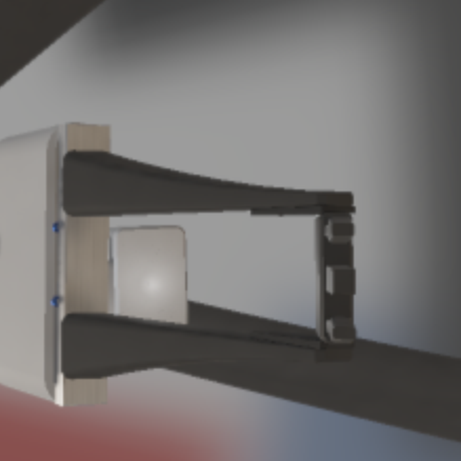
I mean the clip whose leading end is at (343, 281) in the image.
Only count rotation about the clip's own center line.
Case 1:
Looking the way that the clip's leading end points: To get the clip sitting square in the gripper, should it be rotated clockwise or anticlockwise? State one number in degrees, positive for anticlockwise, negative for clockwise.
1
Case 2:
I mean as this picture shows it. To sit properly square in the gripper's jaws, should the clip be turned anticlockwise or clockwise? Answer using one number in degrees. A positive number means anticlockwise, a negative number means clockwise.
-1
